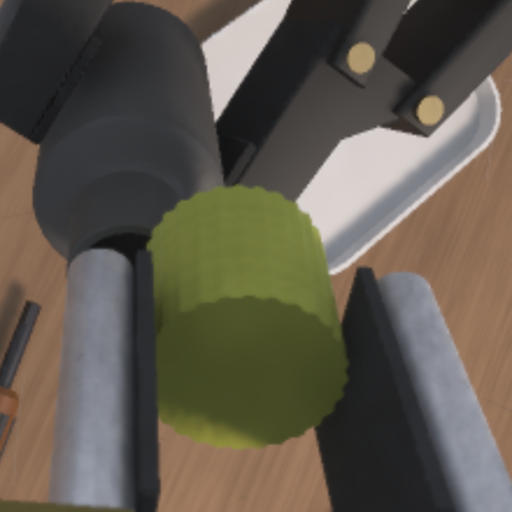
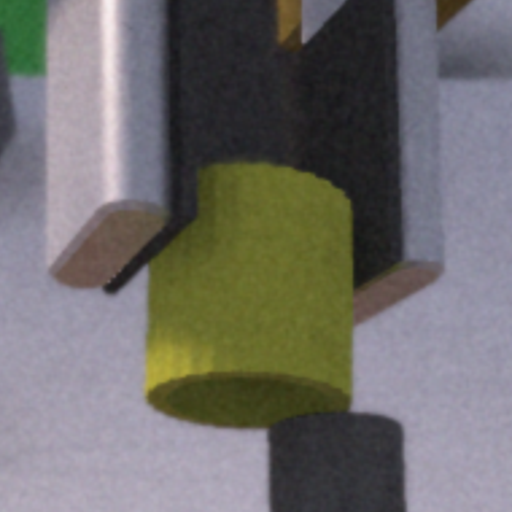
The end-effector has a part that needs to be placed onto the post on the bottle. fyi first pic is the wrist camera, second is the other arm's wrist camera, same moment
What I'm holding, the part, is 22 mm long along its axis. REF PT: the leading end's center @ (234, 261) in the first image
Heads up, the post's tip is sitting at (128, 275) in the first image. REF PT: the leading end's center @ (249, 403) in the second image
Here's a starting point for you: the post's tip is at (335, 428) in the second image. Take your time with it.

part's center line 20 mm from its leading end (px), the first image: (242, 366)
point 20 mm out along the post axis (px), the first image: (127, 380)
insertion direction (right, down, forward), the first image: [0.01, -0.60, 0.80]
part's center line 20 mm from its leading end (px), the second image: (251, 228)
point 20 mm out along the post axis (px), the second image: (330, 264)
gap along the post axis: 0.6 mm
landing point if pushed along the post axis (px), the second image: (249, 408)
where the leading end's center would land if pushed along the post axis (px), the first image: (233, 258)

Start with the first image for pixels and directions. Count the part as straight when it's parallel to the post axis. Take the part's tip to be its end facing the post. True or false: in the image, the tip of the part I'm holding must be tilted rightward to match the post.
False

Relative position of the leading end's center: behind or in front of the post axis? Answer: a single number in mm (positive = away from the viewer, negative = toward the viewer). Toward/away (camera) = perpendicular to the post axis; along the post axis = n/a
-1.4

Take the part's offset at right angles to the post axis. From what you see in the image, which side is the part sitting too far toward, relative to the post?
The right

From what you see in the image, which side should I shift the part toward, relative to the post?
The left

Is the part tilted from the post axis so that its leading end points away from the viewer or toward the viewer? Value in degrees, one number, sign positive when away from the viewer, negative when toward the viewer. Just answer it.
0
